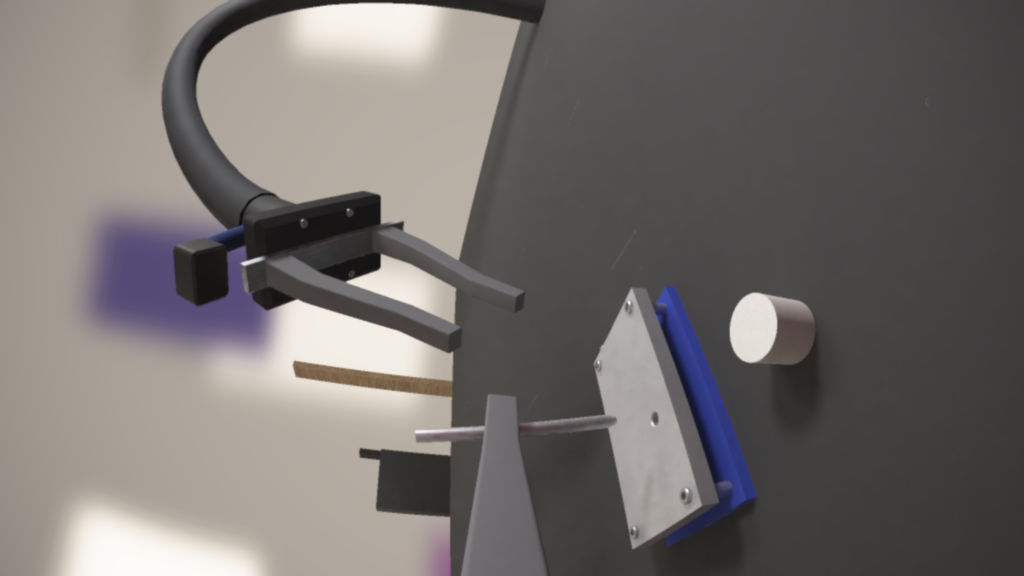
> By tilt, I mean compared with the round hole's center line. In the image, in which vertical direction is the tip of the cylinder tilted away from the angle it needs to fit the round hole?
Up

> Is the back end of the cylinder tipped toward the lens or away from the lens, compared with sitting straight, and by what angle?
Away from the lens, 8.1°

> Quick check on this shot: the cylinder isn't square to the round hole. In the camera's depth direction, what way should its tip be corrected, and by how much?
Away from the camera, 8.1°

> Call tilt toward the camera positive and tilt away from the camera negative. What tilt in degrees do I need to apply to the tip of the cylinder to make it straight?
-8.1°
